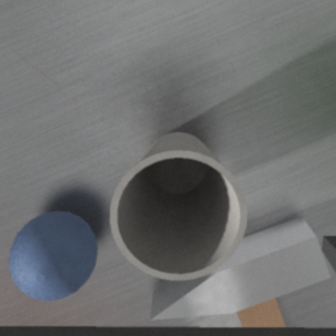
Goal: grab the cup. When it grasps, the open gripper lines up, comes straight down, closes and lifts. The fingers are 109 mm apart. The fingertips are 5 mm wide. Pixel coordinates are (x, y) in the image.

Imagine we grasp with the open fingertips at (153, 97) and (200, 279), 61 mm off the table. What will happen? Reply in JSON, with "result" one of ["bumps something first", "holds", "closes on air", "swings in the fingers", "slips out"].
{"result": "holds"}
